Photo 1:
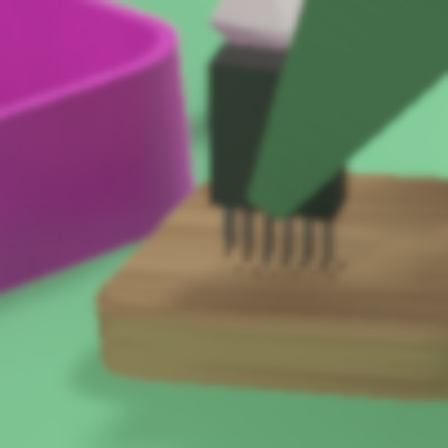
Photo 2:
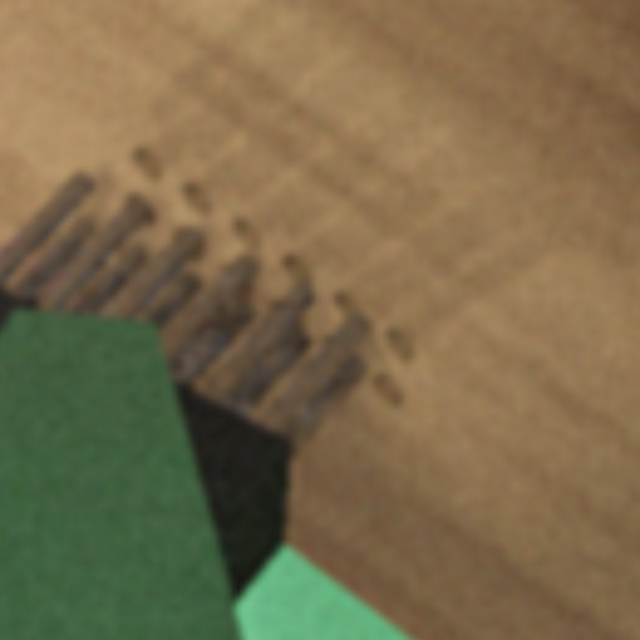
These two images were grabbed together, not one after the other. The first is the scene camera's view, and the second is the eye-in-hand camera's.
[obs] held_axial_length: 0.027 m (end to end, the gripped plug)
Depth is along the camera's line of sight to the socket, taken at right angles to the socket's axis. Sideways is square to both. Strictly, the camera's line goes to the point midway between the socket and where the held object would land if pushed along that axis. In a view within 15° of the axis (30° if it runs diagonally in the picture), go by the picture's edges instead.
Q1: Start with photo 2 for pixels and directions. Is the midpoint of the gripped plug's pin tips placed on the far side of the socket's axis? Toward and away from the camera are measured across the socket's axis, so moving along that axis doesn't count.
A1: yes

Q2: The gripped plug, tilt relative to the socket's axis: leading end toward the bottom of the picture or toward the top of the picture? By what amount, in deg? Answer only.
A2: up, 8°

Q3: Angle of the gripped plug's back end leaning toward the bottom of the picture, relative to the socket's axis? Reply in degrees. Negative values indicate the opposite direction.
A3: 8

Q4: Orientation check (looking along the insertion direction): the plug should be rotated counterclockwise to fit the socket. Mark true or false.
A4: False

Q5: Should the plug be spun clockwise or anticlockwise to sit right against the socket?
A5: clockwise
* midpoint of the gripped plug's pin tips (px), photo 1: (278, 258)
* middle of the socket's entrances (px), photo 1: (290, 266)
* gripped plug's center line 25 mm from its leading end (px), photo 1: (276, 75)
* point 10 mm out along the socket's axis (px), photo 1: (281, 190)
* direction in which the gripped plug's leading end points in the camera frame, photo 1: [0.01, 0.97, 0.25]
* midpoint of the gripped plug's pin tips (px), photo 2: (220, 272)
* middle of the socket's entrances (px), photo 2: (265, 277)
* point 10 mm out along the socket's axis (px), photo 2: (94, 413)
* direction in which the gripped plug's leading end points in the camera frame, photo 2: [0.53, -0.64, 0.56]
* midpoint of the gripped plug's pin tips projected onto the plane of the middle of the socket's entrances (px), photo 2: (238, 258)
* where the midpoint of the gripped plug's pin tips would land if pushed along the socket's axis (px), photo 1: (279, 266)

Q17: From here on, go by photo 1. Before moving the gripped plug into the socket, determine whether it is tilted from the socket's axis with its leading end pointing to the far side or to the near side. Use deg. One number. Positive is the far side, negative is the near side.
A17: 6

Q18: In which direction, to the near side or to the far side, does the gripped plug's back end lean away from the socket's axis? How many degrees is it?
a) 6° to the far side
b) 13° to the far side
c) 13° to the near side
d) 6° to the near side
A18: d
